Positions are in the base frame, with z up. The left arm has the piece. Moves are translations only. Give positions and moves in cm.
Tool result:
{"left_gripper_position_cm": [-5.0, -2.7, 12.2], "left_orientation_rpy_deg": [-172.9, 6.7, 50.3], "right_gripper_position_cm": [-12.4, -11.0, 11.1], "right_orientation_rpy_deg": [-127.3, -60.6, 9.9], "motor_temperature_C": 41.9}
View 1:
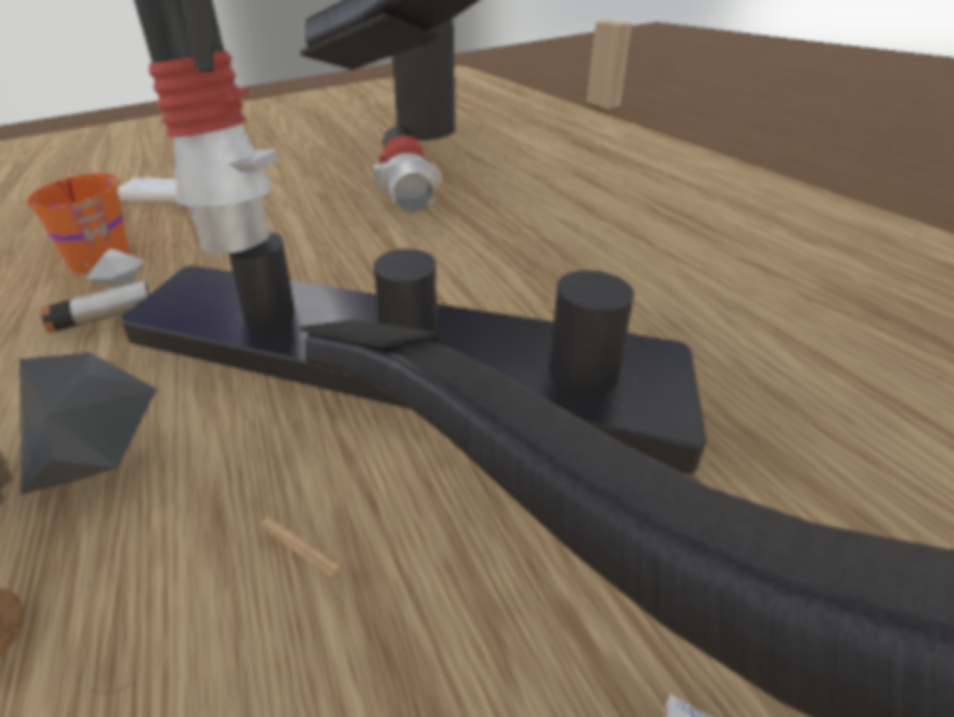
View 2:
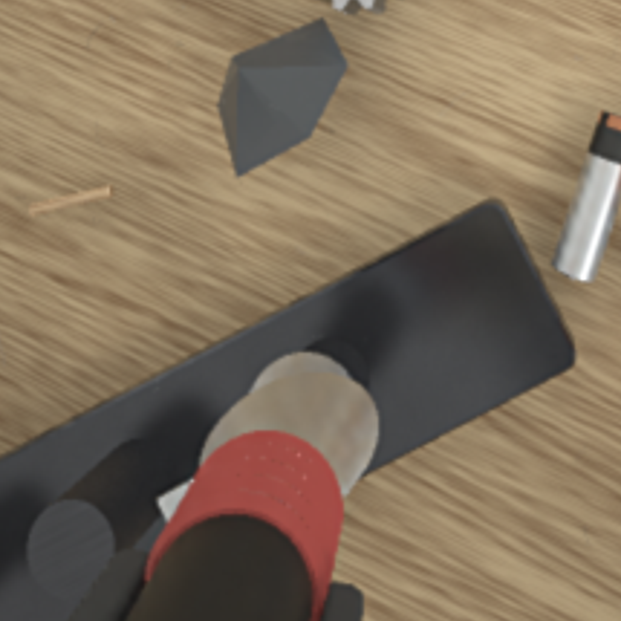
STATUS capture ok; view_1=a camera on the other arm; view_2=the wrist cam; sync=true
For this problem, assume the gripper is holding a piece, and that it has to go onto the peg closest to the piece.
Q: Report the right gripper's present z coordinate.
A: 11.1 cm
